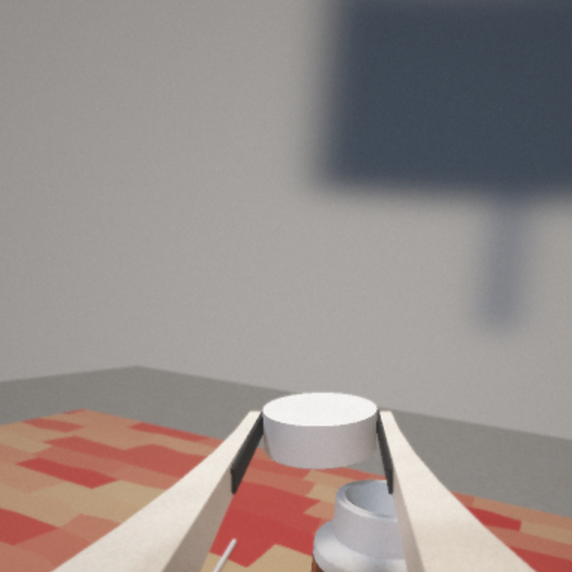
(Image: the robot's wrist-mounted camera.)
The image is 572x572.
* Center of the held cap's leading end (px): [320, 446]
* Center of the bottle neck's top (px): [385, 497]
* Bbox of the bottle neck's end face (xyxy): [338, 479, 434, 518]
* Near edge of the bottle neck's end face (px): [387, 518]
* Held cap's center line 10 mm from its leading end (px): [320, 413]
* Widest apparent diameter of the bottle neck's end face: 97 px
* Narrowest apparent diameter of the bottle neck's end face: 37 px
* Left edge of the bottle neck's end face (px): [338, 492]
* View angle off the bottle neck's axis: 68°
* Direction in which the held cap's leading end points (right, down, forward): [0.00, 0.98, 0.17]
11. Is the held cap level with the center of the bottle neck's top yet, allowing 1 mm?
No
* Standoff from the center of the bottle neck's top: 10.2 mm
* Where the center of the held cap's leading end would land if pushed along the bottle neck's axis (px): [317, 481]
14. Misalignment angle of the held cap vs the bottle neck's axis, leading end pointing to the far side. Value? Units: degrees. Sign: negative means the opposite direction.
+5
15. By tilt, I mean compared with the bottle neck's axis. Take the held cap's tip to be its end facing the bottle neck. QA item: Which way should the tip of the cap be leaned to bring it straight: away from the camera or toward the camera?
The tip should be leaned 5° toward the camera.
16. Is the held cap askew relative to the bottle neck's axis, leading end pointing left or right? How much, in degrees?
5° right
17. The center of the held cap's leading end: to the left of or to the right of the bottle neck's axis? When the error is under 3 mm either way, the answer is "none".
Left
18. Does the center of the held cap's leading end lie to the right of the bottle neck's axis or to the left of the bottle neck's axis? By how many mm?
19.5 mm left
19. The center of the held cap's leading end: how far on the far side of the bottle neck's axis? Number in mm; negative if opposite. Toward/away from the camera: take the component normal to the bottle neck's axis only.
+6.7
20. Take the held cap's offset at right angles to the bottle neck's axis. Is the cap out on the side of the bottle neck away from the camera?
Yes
